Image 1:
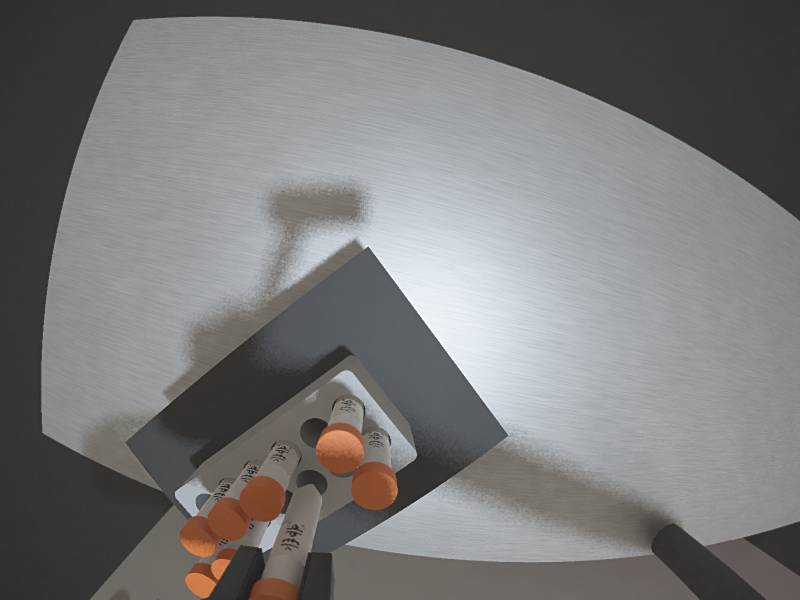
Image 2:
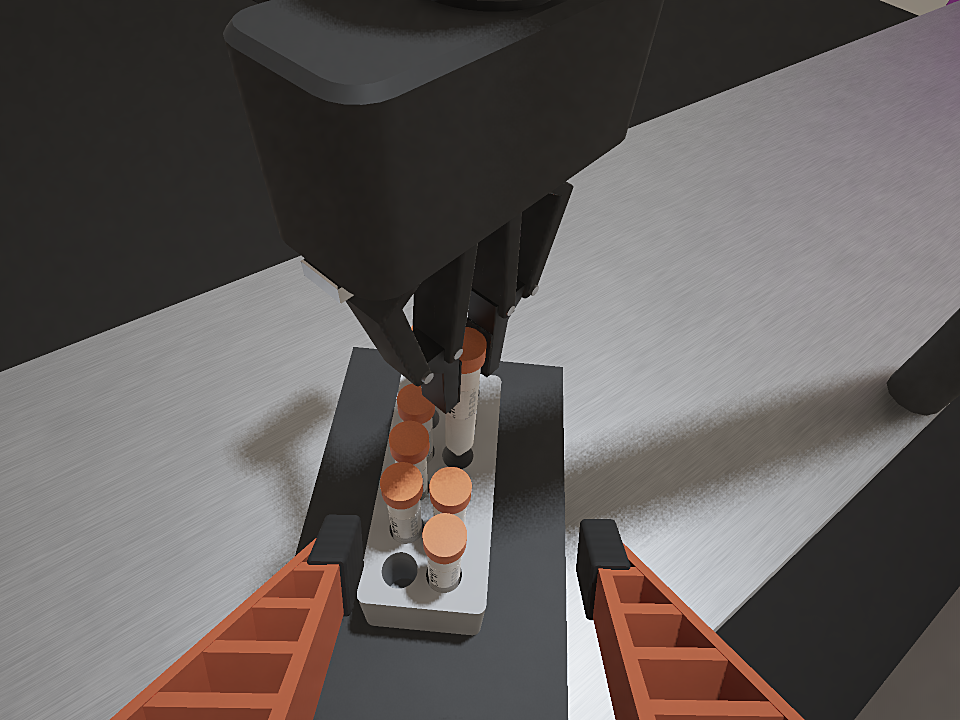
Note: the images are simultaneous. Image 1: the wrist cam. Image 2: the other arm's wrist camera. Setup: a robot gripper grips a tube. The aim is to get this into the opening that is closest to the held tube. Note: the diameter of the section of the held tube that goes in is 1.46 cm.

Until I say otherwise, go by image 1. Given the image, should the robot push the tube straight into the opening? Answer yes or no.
Yes. It's lined up and straight, so push it straight in.
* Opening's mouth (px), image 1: [311, 483]
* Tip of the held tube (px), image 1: [311, 486]
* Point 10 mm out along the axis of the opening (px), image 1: [308, 492]
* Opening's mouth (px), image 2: [457, 455]
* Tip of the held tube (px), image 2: [458, 452]
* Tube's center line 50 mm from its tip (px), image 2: [461, 400]
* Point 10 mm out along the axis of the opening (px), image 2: [458, 446]
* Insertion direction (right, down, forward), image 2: [-0.06, 0.61, 0.79]
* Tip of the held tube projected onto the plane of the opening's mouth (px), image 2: [458, 455]
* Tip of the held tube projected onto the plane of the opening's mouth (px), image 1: [312, 484]
